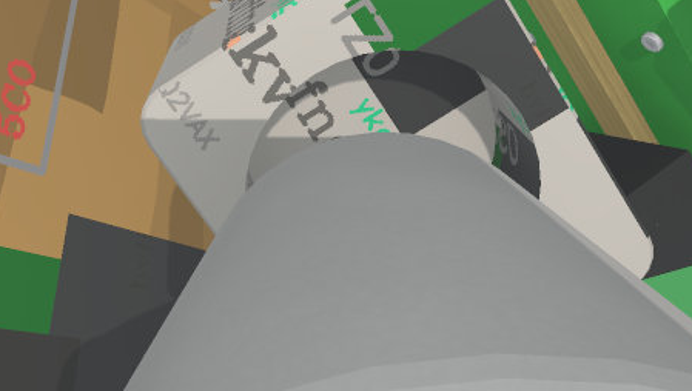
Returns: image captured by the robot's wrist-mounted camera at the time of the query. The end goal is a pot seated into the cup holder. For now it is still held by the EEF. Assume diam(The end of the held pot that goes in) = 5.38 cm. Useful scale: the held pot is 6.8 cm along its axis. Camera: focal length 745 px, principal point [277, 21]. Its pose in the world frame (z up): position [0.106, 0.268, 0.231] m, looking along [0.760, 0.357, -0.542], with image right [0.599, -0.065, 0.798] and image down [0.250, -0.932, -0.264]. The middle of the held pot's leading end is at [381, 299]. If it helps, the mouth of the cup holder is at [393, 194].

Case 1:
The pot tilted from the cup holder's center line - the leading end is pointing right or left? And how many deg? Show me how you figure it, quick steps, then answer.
Leading end at [381, 299]
10 mm back along its center line: [389, 341]
If it were straight, that would be at [393, 341]
The difference has a component of 4.1 px left
At about 7.21 px/mm, that's 4.1 / 7.21 = 0.6 mm
Its back end leans asin(0.6 / 10) = 3° that way, so its leading end points right
Final answer: 3 deg right

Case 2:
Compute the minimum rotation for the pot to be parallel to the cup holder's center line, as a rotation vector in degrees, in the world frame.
[-1, 3, 1]

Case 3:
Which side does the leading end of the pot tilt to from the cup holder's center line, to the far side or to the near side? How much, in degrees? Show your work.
If it were straight, the pot would be seen about 34° from end-on
It's seen about 33° from end-on
Its back end leans 34 - 33 = 1° to the near side, so its leading end points to the far side
Final answer: 1 deg to the far side

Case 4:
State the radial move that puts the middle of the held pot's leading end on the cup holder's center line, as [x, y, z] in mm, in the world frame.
[3.8, 1.6, 6.8]

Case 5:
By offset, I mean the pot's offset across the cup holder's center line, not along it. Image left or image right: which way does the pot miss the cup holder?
Image left
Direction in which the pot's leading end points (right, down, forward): [0.03, -0.20, 0.98]
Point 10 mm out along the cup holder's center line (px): [403, 217]
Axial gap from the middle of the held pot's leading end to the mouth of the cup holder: 31.9 mm
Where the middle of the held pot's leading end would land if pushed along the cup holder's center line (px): [353, 205]
